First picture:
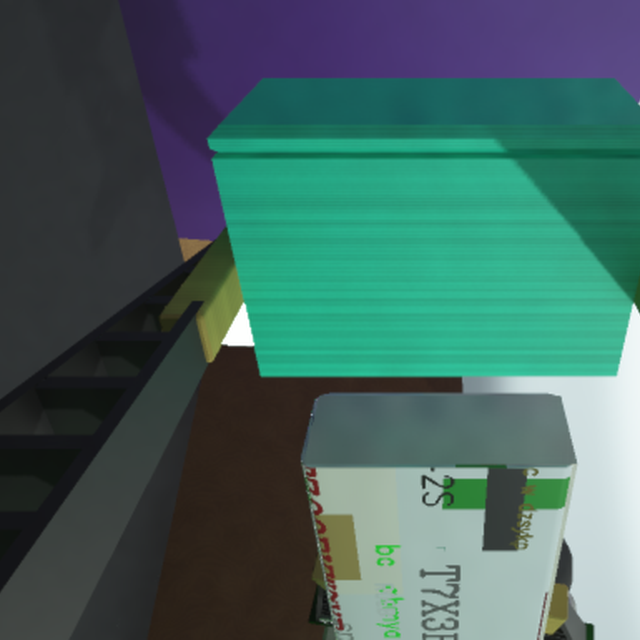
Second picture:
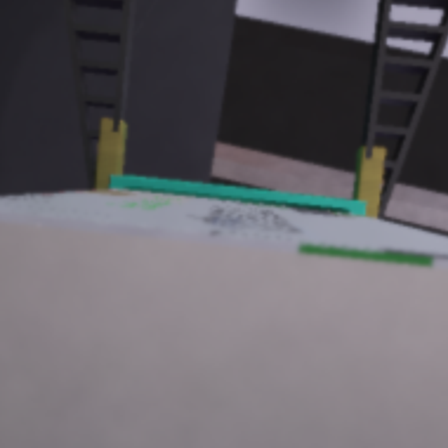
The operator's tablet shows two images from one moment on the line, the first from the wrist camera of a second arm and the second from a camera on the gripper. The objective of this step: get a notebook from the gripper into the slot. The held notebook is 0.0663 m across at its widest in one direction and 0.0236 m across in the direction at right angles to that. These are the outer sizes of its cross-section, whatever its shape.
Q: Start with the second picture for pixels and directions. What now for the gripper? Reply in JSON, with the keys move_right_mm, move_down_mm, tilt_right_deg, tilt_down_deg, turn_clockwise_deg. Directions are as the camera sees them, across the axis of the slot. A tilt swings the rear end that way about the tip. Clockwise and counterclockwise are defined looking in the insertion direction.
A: {"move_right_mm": 0.2, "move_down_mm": 0.0, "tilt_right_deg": 0, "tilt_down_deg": 0, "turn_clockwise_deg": 0}

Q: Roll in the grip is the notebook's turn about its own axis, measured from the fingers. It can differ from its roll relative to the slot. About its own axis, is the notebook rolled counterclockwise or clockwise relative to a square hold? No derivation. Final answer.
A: clockwise
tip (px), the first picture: (438, 427)
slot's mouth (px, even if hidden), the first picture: (438, 330)
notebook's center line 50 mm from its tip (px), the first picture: (438, 541)
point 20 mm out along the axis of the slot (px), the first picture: (438, 394)
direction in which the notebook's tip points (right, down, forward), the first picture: [0.00, -0.85, -0.52]
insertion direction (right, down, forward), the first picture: [0.00, -0.85, -0.52]
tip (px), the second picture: (232, 250)
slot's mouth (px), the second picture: (232, 240)
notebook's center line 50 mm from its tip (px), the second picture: (233, 274)
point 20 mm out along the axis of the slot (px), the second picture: (232, 246)
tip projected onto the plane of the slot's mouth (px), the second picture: (231, 240)
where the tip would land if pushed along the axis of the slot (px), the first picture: (438, 330)
